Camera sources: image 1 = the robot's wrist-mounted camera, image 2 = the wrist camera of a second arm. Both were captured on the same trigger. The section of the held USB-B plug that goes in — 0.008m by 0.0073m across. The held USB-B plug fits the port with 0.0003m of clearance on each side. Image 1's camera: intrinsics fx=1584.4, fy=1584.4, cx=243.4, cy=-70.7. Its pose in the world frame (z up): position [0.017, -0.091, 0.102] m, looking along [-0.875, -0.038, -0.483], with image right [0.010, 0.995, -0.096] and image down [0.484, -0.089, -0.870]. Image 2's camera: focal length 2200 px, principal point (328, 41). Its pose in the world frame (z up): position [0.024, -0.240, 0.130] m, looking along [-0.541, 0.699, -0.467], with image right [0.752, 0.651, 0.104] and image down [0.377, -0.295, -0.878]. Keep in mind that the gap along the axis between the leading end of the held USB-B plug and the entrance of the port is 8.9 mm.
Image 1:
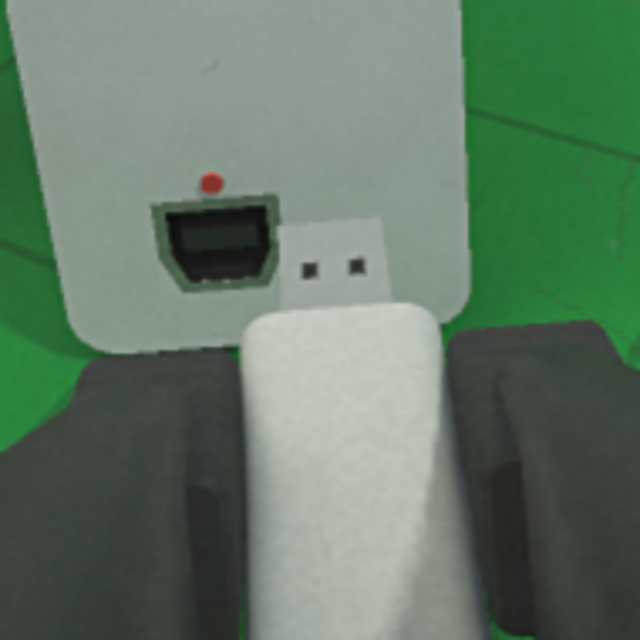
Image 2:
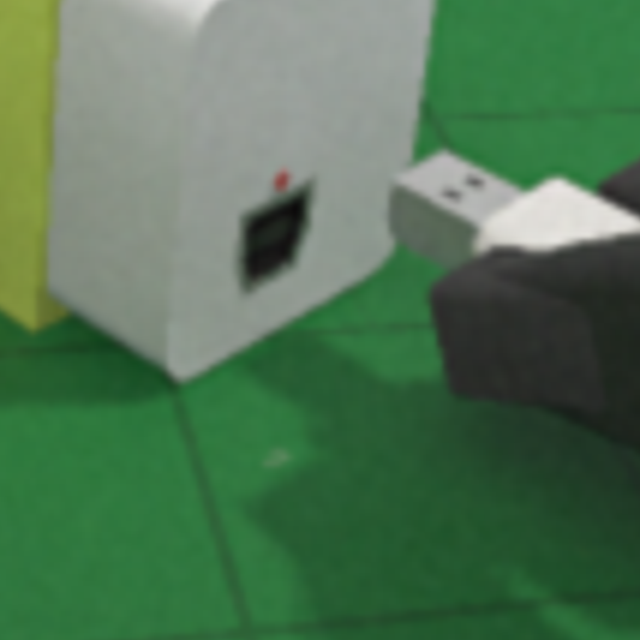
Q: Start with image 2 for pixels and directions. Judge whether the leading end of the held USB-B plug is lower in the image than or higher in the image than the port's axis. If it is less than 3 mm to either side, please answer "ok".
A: Higher
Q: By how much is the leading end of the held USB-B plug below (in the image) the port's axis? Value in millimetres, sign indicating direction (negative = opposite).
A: -10.1
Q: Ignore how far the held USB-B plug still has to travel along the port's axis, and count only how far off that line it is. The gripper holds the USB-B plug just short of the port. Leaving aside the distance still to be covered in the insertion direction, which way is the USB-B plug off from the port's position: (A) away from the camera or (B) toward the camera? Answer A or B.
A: A
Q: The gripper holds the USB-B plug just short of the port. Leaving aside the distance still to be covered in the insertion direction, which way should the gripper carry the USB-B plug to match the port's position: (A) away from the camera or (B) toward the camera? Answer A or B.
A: B
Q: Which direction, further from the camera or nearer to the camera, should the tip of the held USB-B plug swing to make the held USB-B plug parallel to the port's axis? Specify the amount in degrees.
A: Further, 0.1°
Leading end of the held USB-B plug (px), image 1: (332, 255)
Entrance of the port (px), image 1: (220, 244)
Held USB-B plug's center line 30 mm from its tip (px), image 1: (361, 575)
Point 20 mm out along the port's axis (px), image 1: (219, 421)
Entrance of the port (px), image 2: (273, 239)
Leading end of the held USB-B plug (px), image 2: (412, 196)
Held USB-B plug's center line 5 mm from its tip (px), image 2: (452, 217)
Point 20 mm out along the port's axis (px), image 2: (433, 331)
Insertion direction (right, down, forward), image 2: [-0.75, -0.38, 0.54]
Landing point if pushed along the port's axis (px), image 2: (343, 158)
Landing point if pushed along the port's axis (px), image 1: (326, 185)
